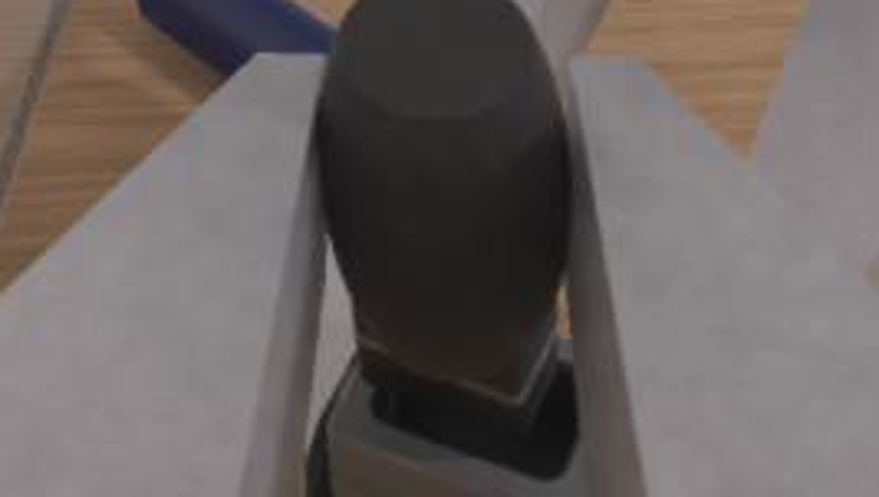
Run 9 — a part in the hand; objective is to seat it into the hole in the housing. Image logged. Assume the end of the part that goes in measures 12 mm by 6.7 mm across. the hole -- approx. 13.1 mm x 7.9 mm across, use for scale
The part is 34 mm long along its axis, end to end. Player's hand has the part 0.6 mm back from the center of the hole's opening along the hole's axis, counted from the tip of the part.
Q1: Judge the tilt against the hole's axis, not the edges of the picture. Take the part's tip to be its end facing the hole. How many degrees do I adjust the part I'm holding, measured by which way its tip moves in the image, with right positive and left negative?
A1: -2°
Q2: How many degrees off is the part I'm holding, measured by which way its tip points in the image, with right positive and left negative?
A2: 2°
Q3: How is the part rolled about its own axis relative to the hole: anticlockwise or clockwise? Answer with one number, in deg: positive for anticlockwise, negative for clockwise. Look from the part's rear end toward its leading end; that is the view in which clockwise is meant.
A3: -4
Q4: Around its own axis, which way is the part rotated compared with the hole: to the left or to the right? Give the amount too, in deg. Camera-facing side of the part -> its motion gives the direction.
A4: 4° left
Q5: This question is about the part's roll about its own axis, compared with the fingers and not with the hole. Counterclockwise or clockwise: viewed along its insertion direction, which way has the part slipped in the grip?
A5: It has slipped clockwise in the grip.
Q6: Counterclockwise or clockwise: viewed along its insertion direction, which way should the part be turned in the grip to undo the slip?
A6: It should be turned counterclockwise in the grip.
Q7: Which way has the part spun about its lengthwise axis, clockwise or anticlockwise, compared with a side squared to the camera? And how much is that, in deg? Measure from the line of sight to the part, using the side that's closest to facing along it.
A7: 29° clockwise
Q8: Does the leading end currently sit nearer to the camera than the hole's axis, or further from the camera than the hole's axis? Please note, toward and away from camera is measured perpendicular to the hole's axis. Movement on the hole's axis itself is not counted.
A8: further
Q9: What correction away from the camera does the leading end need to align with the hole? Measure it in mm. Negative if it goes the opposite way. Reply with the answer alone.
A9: -1.2
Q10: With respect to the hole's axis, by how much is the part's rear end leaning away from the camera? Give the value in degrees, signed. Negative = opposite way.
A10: 1
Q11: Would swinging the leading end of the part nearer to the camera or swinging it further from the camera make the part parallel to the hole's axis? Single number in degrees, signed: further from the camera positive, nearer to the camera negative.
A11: 1
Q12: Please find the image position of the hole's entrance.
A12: x=483, y=395
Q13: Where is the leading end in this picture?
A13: x=459, y=374
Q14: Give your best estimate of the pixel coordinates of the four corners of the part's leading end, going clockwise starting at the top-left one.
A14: x=405, y=305, x=557, y=366, x=517, y=447, x=362, y=382
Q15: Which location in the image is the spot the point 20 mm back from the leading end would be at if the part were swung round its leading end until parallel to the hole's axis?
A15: x=459, y=197
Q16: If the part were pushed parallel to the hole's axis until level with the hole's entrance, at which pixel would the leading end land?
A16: x=459, y=379
